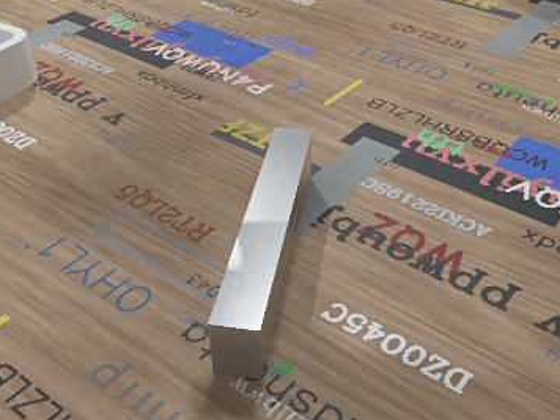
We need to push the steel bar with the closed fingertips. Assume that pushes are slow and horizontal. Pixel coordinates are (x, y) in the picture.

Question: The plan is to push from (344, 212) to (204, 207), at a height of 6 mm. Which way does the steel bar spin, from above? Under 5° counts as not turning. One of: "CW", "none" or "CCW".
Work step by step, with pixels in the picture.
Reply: In the picture, it goes mostly left.
The center of mass is at (269, 235). Projected to the push's height, it's at (269, 249).
The push's line passes above the center of mass.
Pushing left, above the center of mass, turns it counterclockwise.
Answer: CCW
